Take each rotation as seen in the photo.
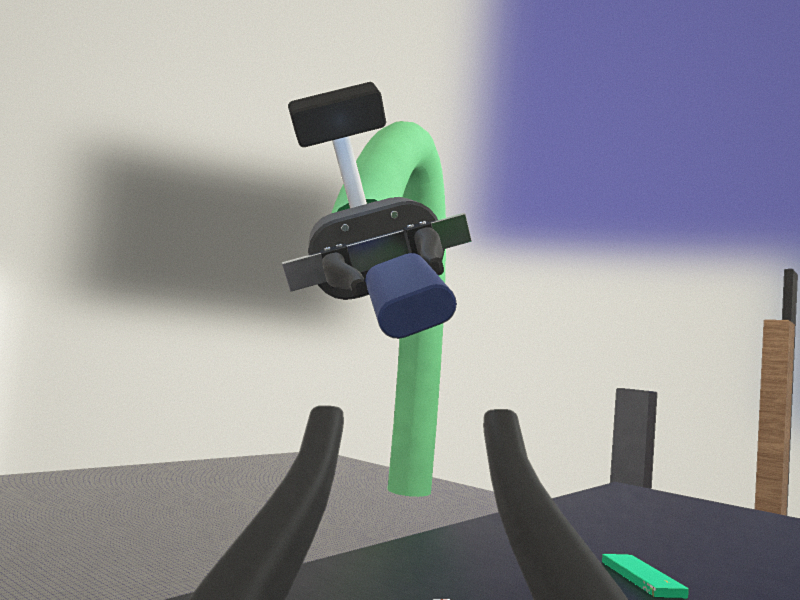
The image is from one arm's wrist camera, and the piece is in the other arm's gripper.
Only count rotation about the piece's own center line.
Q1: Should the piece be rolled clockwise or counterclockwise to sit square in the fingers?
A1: Clockwise
